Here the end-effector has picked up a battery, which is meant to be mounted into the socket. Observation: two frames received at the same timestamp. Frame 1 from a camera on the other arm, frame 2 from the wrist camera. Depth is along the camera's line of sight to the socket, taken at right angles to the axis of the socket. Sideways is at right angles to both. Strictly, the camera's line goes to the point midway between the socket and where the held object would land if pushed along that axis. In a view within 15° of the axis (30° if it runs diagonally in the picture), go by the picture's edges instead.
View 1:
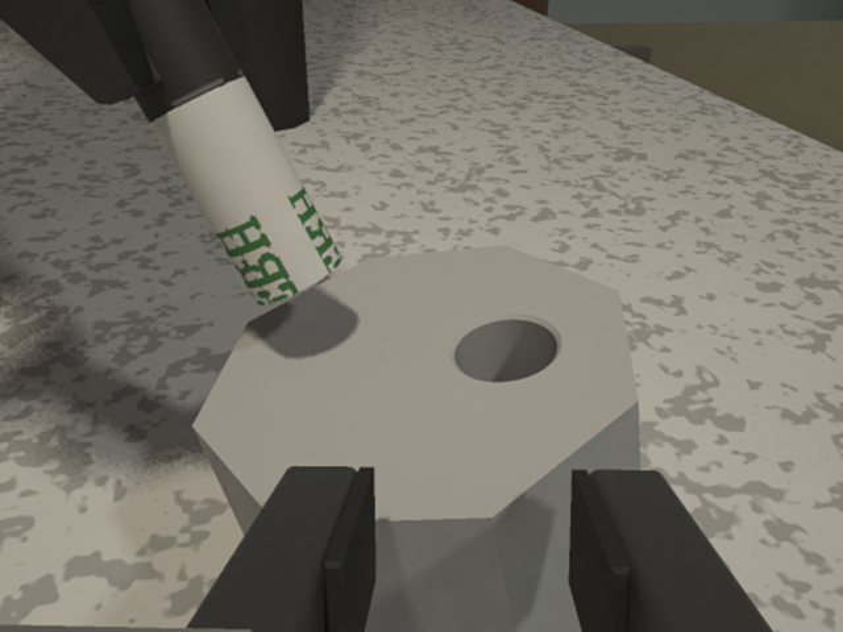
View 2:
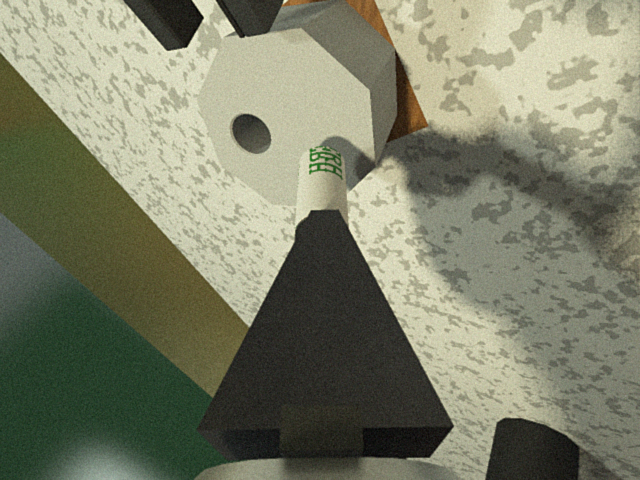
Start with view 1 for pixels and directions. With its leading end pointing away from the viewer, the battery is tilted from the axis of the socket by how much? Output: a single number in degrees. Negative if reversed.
-14
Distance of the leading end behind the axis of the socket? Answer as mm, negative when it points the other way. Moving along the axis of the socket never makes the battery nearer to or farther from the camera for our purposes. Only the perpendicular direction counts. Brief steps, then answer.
View 1: leading end at (300, 281), socket at (504, 345)
View 2: leading end at (321, 164), socket at (250, 135)
Let g be the gap along the axis, d the offset away from view 1's camera, and s the offset to the right in view 1
s ≈ -34.6 mm
In view 1 it looks 17.7 mm out along the axis: 0.8 g + 0.59 d + 0.09 s = 17.7
In view 2 it looks 27.1 mm across the axis (right is positive): 0.94 d - 0.34 s = 27.1
Solving: g = 14.0 mm, d = 16.3 mm
Answer: 16.3
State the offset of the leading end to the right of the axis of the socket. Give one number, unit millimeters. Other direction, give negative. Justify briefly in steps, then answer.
Leading end at (300, 281), socket at (504, 345)
Gap along the axis ≈ 14.2 mm
Pushed straight in, it lands at (319, 340)
Its miss has a component of 179.3 px to the left
Scale that way ≈ 5.17 px/mm
Offset = 179.3 / 5.17 = 34.7 mm
Answer: -34.7
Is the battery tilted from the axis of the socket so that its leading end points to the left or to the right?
right
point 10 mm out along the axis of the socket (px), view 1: (498, 301)
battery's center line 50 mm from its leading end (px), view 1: (156, 27)
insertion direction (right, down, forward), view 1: [0.17, 0.82, 0.54]
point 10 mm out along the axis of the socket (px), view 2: (240, 145)
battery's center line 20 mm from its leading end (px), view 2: (321, 198)
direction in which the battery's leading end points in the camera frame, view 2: [0.00, -0.75, 0.66]
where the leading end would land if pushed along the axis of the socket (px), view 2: (332, 148)
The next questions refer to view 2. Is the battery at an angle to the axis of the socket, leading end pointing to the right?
no
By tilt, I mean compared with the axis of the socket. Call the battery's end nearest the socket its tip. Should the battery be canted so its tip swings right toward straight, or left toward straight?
Right
